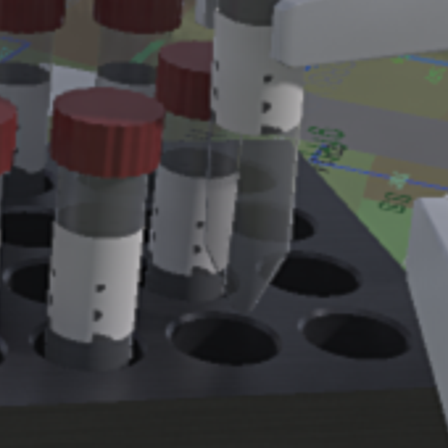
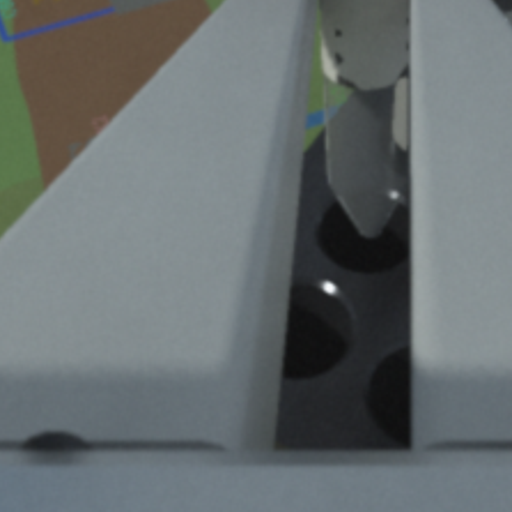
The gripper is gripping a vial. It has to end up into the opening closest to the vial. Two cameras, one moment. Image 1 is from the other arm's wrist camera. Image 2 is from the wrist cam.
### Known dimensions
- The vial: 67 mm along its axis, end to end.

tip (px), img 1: [242, 307]
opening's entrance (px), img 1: [224, 337]
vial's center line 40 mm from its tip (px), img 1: [258, 67]
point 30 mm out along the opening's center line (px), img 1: [247, 151]
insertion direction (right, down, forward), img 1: [-0.07, 0.91, 0.42]
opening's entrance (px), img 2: [368, 228]
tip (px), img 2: [370, 230]
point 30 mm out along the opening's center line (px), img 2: [375, 99]
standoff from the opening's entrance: 4.0 mm
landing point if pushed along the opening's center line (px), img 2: [369, 246]
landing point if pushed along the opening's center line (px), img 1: [239, 331]
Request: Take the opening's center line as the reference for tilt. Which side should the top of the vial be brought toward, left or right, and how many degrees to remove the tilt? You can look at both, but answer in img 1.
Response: Right, 3°
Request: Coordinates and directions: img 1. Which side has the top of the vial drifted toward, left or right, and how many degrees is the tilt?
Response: Left, 3°
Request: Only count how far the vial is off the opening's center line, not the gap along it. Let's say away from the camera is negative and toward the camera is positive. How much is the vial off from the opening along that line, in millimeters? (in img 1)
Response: -2.8 mm
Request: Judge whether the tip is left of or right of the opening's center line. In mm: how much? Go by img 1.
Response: right, 2.1 mm
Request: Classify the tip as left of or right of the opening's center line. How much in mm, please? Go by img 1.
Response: right, 2.1 mm
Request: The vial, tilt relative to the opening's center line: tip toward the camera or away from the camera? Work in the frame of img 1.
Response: away
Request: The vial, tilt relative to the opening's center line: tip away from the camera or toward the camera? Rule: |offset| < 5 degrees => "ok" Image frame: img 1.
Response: away
